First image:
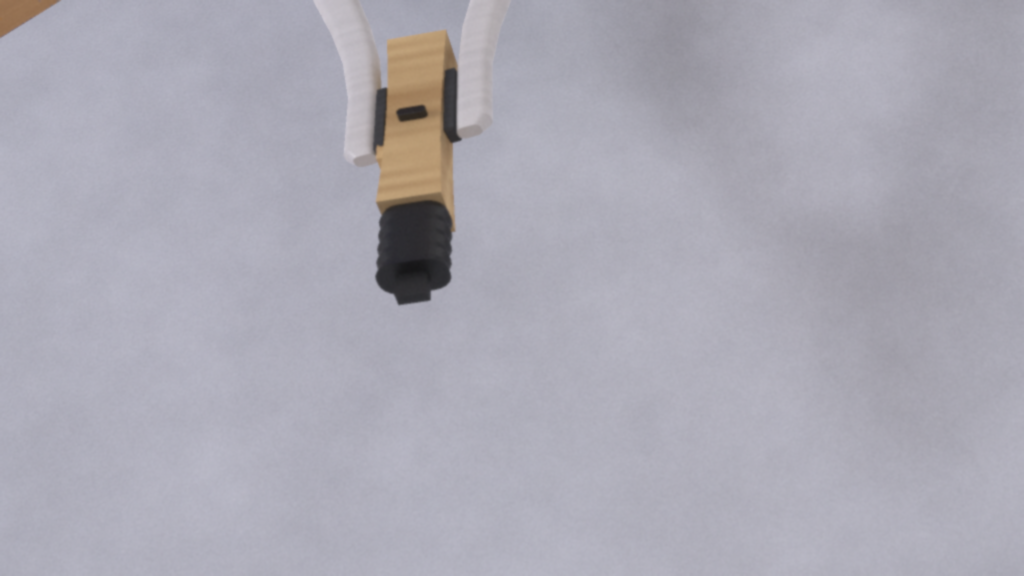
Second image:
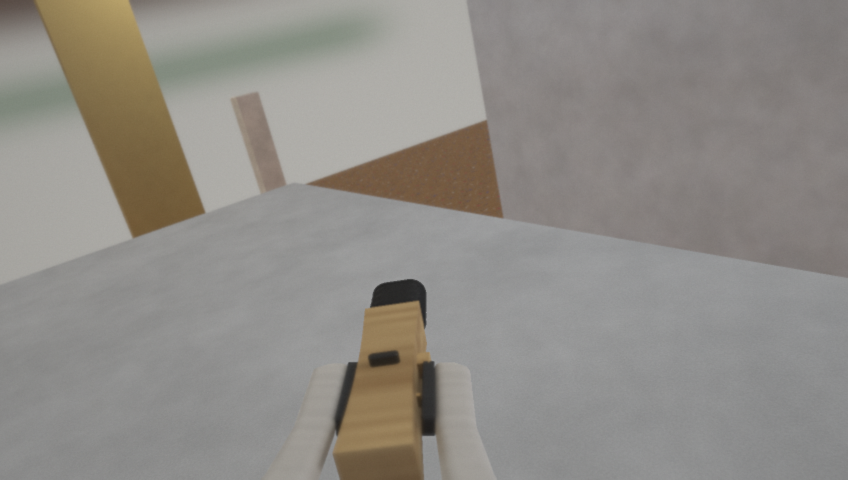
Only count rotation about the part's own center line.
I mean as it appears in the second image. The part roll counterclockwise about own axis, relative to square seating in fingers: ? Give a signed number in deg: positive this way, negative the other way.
8
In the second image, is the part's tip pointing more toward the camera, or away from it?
Away
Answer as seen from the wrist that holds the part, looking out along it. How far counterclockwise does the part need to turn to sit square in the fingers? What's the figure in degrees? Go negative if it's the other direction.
-8
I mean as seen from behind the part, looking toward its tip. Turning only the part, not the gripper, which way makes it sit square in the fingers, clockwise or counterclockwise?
Clockwise
